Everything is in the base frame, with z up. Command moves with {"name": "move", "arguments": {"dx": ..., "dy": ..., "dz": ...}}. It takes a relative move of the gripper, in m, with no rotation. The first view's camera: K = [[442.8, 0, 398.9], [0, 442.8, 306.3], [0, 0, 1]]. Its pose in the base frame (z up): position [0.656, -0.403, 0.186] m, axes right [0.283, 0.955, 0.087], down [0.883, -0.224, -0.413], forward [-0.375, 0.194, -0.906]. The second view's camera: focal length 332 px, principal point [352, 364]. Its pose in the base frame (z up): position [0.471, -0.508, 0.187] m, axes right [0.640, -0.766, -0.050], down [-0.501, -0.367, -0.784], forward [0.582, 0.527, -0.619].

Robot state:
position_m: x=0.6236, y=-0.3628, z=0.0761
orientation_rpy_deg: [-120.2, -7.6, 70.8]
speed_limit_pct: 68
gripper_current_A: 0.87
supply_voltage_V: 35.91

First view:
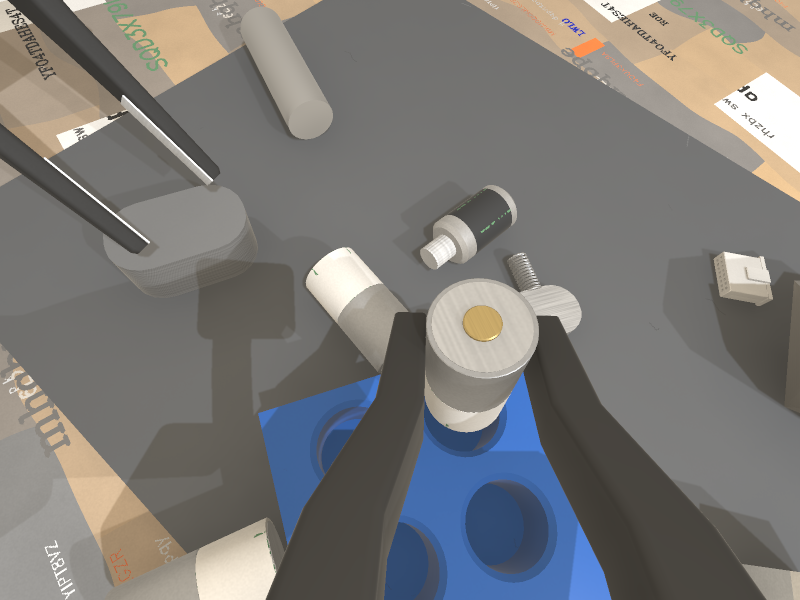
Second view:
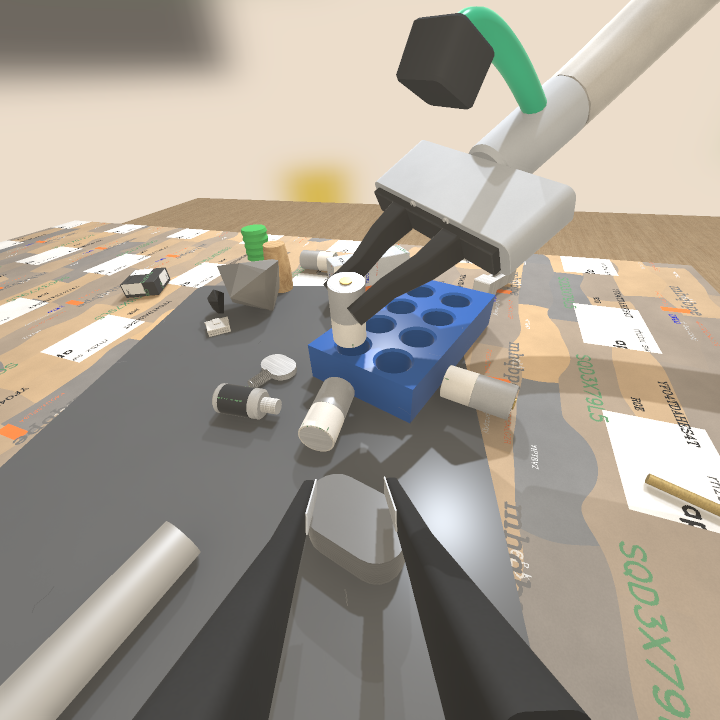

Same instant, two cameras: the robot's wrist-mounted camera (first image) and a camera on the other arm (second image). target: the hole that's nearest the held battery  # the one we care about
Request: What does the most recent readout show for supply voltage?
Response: 35.91 V
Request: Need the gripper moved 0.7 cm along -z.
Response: {"name": "move", "arguments": {"dx": 0.0000, "dy": 0.0000, "dz": -0.0070}}
